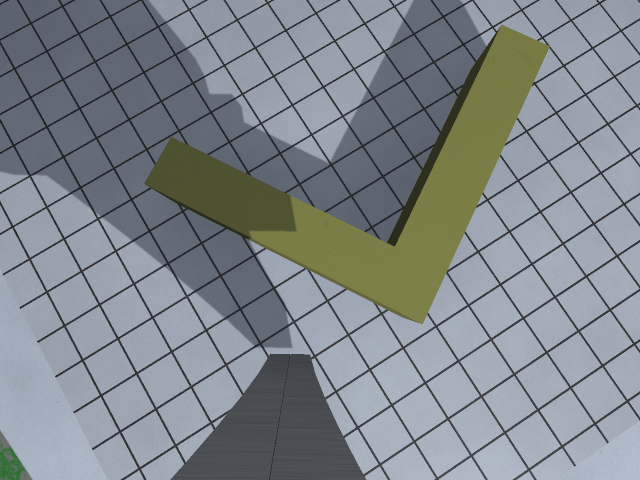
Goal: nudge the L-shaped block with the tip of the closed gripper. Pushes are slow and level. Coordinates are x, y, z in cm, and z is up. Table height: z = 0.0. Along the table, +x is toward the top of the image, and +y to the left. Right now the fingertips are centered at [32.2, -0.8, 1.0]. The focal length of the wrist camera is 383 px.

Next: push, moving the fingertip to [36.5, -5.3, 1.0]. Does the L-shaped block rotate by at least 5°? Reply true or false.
true

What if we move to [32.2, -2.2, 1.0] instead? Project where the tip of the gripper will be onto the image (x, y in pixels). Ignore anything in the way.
[332, 367]
